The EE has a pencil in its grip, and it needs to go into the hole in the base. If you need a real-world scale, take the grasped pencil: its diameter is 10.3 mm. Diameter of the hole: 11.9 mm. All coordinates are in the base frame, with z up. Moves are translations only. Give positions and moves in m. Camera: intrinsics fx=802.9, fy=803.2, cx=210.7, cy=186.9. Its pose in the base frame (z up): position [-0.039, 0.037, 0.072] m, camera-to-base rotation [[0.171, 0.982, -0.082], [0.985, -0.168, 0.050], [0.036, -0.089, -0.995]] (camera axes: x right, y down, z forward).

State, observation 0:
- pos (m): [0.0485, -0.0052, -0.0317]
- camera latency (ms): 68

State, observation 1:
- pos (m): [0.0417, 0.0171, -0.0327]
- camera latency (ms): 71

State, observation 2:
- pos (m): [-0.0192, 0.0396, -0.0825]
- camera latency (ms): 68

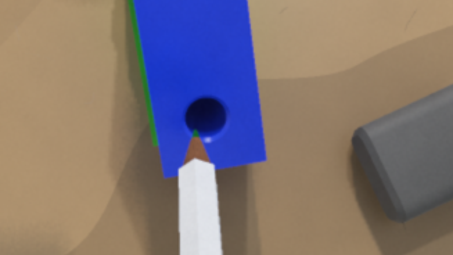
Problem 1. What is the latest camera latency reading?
68 ms
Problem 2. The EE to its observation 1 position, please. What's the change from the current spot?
[0.0609, -0.0225, 0.0498]
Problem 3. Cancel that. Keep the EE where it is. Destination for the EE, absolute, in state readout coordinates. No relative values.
[-0.0192, 0.0396, -0.0825]
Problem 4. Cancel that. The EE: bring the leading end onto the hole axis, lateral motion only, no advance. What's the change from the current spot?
[-0.0015, 0.0038, 0.0007]
